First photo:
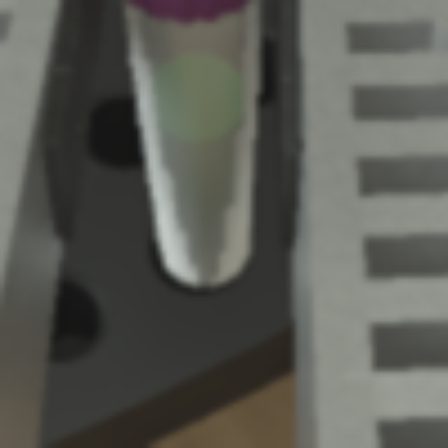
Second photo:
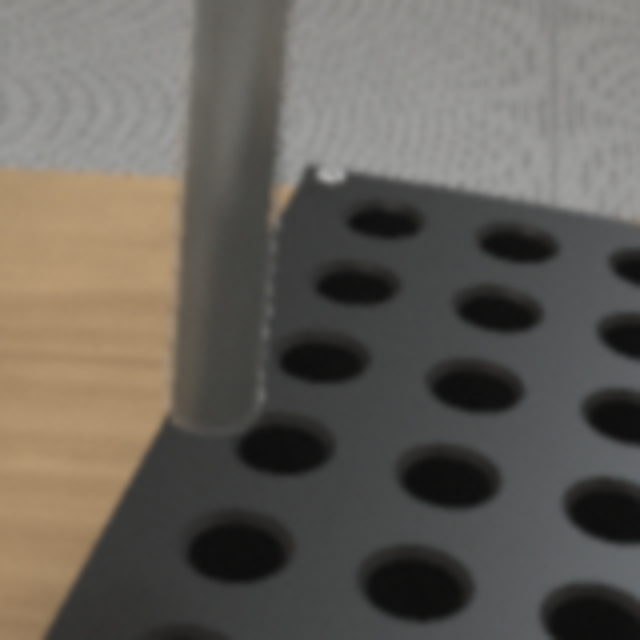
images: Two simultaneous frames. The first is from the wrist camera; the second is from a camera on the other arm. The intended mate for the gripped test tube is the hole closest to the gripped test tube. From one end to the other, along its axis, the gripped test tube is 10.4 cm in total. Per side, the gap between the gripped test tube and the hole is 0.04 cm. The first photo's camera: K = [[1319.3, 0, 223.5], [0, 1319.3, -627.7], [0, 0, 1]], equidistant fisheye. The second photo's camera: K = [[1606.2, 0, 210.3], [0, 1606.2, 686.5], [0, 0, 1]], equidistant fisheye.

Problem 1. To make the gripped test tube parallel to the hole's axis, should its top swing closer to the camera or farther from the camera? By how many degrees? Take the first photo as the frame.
Closer, 0.1°
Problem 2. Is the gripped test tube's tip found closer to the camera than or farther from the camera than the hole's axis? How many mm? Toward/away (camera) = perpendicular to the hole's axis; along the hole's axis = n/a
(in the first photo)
Closer, 5 mm
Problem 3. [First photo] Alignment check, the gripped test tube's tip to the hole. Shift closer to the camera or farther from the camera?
Farther
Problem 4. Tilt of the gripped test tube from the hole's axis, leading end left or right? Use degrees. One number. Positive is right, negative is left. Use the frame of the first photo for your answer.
+3.0
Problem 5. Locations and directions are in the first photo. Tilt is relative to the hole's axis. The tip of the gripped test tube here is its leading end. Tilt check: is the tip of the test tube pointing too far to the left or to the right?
right
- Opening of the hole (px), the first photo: (199, 249)
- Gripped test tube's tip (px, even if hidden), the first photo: (205, 247)
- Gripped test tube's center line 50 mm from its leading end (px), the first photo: (198, 122)
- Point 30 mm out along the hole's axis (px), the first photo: (207, 192)
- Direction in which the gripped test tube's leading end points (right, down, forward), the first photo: [0.00, 0.81, 0.59]
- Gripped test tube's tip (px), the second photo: (211, 412)
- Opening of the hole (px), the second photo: (236, 545)
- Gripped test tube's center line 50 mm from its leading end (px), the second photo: (239, 33)
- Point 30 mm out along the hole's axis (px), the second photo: (243, 351)
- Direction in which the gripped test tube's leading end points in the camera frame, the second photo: [-0.06, 0.73, 0.68]
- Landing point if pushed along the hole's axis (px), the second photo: (209, 528)
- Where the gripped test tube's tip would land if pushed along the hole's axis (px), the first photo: (200, 278)
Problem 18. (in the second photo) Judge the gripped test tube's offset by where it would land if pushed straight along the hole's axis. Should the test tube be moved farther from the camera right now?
No
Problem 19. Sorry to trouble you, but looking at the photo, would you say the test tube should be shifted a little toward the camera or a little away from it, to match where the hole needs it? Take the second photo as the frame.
toward
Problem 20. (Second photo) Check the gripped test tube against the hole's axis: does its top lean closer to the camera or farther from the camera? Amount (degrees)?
Farther, 1.7°
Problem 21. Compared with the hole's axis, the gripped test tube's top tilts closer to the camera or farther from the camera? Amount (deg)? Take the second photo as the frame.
Farther, 1.7°
